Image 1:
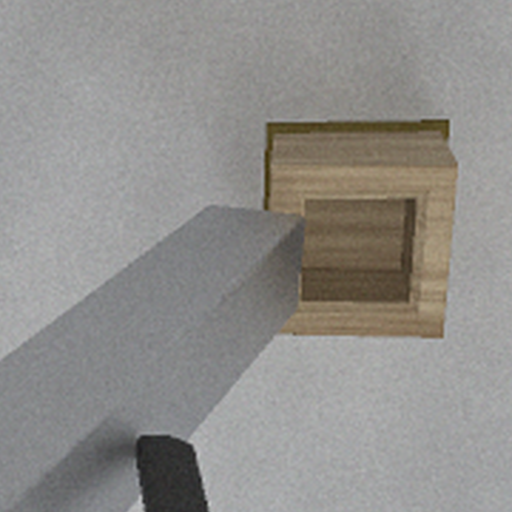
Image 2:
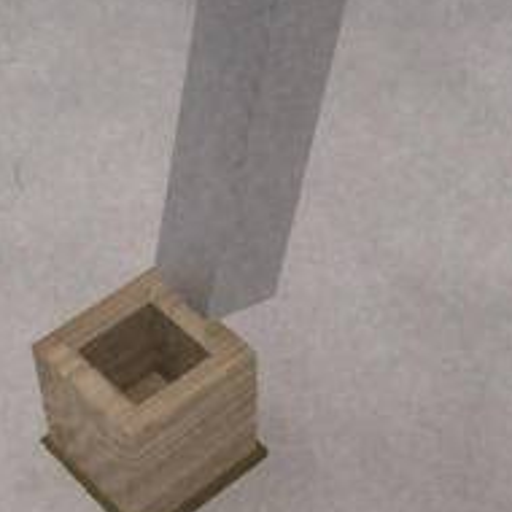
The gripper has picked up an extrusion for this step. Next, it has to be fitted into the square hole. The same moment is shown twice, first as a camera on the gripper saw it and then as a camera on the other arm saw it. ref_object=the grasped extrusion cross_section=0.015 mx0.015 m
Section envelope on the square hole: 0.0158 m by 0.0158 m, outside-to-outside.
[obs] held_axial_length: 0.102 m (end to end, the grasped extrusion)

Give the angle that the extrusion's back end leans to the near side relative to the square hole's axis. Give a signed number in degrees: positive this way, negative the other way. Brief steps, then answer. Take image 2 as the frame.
If it were straight, the extrusion would be seen about 43° from end-on
It's seen about 53° from end-on
Its back end leans 53 - 43 = 10° to the far side, so its tip points to the near side
Answer: -10
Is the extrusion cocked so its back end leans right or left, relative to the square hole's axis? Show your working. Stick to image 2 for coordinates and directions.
Tip at x=214, y=283
30 mm back along its center line: x=246, y=125
If it were straight, that would be at x=210, y=143
The difference has a component of 37.6 px right
At about 6.82 px/mm, that's 37.6 / 6.82 = 5.5 mm
Its back end leans asin(5.5 / 30) = 11° that way, so its tip points left
Answer: right
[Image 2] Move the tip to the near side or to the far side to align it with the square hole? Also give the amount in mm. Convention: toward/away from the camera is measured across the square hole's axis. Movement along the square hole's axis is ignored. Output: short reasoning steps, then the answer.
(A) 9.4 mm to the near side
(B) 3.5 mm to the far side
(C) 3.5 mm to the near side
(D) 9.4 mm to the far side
Image 2: tip at x=214, y=283, square hole at x=143, y=347
Image 1: tip at x=250, y=259, square hole at x=357, y=253
Let g be the gap along the axis, d the offset away from image 2's camera, and s the offset to the right in image 2
s ≈ 12.1 mm
In image 2 it looks 9.3 mm out along the axis: 0.64 g + 0.76 d - 0.03 s = 9.3
In image 1 it looks -15.0 mm across the axis (right is positive): -0.76 d - 0.65 s = -15.0
Solving: g = 4.0 mm, d = 9.4 mm
Answer: A
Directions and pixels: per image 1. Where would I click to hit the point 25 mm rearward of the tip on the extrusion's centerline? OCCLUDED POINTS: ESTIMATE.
x=197, y=309
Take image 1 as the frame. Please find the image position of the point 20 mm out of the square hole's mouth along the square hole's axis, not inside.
x=363, y=293
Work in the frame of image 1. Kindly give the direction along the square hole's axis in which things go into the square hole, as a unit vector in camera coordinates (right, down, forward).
[0.22, -0.38, 0.90]
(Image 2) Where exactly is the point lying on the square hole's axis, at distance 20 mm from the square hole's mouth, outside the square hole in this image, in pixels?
x=135, y=261
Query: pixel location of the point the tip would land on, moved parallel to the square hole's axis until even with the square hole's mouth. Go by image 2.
x=214, y=299
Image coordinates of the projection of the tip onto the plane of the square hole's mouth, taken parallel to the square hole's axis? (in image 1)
x=251, y=252
